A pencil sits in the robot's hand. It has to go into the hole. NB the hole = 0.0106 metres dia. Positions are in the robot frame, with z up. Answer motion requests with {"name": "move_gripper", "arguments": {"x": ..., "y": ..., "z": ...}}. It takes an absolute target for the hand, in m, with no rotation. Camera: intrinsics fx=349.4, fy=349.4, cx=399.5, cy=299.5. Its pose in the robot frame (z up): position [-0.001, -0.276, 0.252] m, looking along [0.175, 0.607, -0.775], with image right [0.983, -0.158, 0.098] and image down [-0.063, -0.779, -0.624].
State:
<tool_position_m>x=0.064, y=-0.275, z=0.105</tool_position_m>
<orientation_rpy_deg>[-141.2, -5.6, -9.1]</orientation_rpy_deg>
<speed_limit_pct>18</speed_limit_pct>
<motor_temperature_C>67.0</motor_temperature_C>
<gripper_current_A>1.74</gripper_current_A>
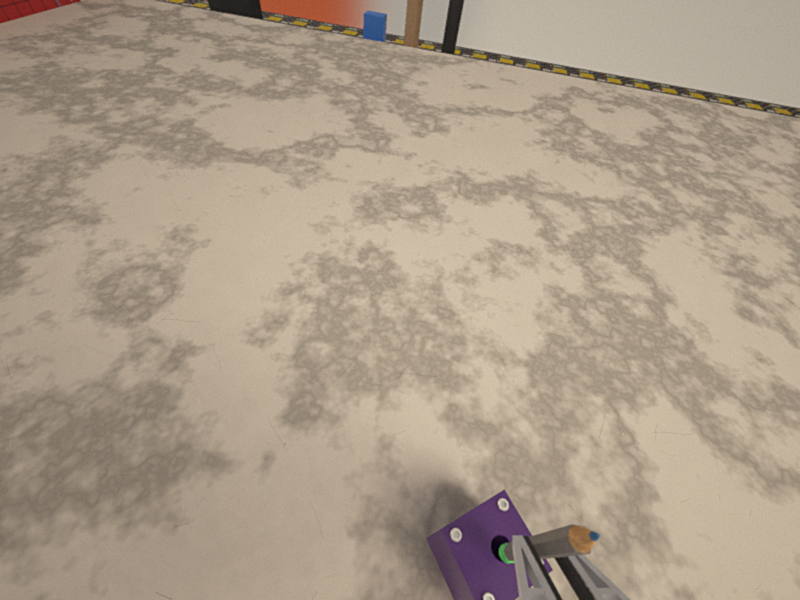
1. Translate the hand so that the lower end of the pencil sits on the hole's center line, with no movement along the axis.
{"name": "move_gripper", "arguments": {"x": 0.066, "y": -0.273, "z": 0.105}}
